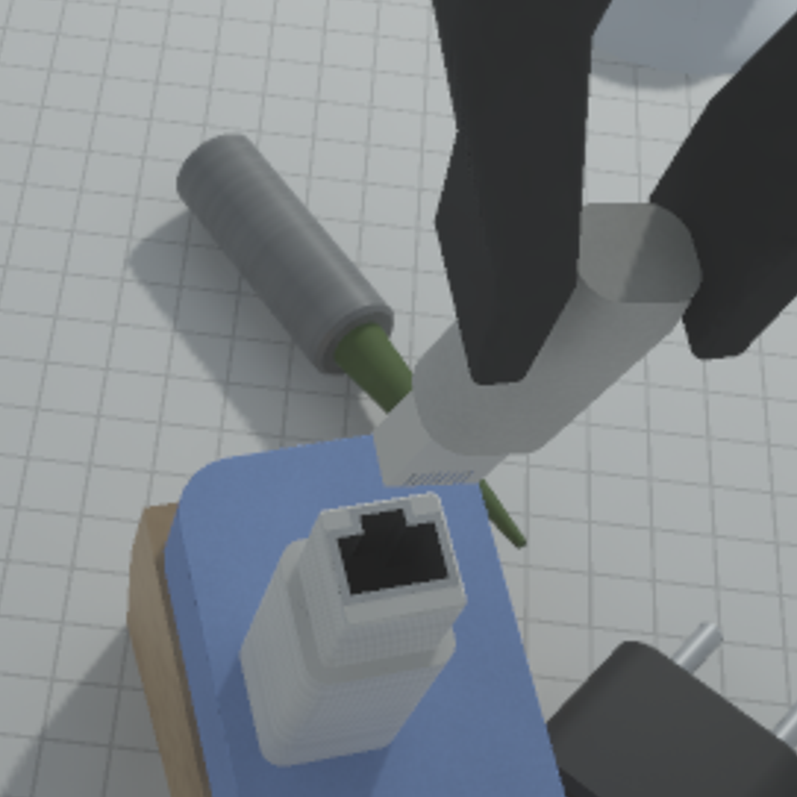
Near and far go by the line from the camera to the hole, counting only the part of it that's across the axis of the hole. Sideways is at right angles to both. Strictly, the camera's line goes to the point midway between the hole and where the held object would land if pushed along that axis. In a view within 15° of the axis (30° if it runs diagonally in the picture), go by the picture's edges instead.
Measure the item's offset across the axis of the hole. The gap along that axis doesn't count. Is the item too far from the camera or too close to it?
Too far from the camera, by 4.6 mm.
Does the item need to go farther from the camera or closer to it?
Closer to the camera, by 4.6 mm.
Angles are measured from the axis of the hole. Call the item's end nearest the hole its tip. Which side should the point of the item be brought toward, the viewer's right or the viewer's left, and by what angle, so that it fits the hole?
The viewer's right, 10°
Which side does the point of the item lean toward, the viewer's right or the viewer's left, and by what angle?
The viewer's left, 10°
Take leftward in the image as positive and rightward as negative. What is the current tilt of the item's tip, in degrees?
10°
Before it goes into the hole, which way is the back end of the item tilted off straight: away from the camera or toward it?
The back end is tilted 9° away from the camera.
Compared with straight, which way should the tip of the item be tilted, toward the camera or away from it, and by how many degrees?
Away from the camera, 9°
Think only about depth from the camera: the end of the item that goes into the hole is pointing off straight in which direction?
Toward the camera
